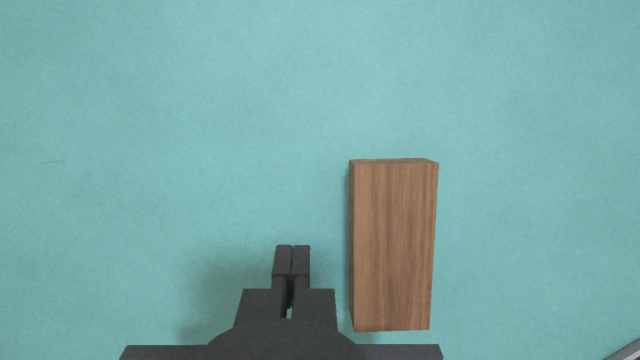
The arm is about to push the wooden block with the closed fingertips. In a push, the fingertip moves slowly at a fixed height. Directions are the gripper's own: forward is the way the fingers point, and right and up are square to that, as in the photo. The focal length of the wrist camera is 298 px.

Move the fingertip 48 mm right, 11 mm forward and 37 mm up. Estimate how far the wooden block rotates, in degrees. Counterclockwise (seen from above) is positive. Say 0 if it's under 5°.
-26

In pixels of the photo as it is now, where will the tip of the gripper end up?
[385, 192]
